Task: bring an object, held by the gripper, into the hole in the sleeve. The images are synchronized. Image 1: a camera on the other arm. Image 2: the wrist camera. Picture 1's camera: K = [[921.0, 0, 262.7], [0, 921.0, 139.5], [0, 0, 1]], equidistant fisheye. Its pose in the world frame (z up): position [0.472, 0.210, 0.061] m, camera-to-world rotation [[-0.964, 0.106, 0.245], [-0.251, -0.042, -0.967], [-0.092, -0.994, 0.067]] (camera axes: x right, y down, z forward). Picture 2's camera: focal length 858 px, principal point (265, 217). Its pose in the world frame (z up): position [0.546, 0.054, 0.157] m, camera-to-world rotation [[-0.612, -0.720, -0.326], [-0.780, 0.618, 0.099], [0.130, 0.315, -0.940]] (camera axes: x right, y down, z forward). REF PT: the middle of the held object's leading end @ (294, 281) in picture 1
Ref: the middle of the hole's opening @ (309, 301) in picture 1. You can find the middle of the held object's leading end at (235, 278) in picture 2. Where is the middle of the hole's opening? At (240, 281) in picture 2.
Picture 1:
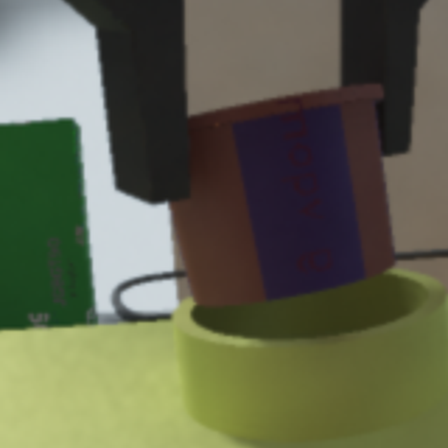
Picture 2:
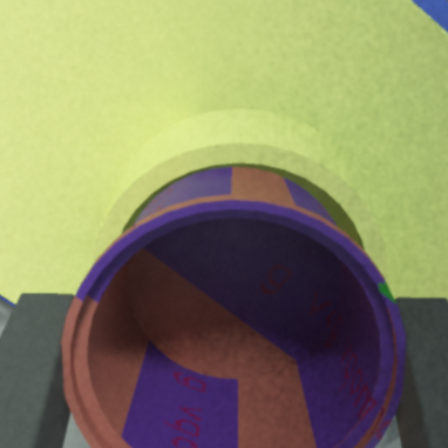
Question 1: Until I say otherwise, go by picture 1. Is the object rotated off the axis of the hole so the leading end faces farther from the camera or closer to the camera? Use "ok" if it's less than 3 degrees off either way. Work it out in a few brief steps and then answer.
If it were straight, the object would be seen about 75° from end-on
It's seen about 83° from end-on
Its back end leans 83 - 75 = 8° farther from the camera, so its leading end points closer to the camera
Answer: closer

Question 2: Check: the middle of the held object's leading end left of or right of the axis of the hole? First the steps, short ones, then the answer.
Leading end at (294, 281), hole at (309, 301)
Gap along the axis ≈ 2.9 mm
Pushed straight in, it lands at (296, 300)
Its miss has a component of 12.7 px left
Scale that way ≈ 6.59 px/mm
Offset = 12.7 / 6.59 = 1.9 mm
Answer: left

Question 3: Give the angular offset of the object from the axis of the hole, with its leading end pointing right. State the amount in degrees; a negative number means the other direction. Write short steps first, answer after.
Leading end at (294, 281)
20 mm back along its center line: (269, 152)
If it were straight, that would be at (282, 151)
The difference has a component of 13.1 px left
At about 6.67 px/mm, that's 13.1 / 6.67 = 2.0 mm
Its back end leans asin(2.0 / 20) = 6° that way, so its leading end points right
Answer: 6

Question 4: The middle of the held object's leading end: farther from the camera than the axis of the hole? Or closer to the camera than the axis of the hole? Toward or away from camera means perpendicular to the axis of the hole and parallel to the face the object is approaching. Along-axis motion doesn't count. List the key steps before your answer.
Picture 1: leading end at (294, 281), hole at (309, 301)
Picture 2: leading end at (235, 278), hole at (240, 281)
Let g be the gap along the axis, d the offset away from picture 1's camera, and s the offset to the right in picture 1
s ≈ -1.9 mm
In picture 1 it looks 3.1 mm out along the axis: 0.96 g + 0.27 d = 3.1
In picture 2 it looks -0.4 mm out along the axis: 0.5 g - 0.67 d + 0.54 s = -0.4
Solving: g = 2.9 mm, d = 1.2 mm
Answer: farther
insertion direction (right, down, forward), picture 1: [0.10, 0.99, 0.10]
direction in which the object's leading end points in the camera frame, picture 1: [0.19, 0.98, -0.03]
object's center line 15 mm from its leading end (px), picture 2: (235, 322)
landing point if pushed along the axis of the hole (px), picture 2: (235, 268)
